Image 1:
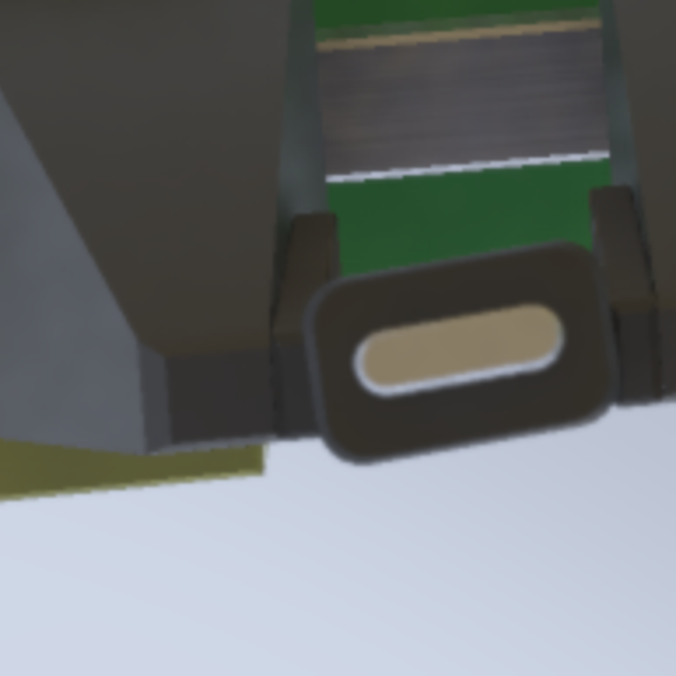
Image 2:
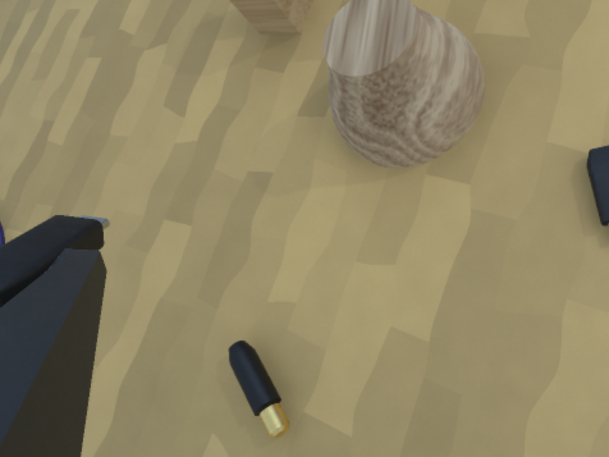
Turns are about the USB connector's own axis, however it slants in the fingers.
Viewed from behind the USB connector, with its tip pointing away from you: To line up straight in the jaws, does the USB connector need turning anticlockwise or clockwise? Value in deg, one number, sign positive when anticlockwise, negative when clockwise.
5
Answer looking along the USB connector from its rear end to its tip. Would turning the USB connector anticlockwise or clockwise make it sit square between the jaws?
Anticlockwise
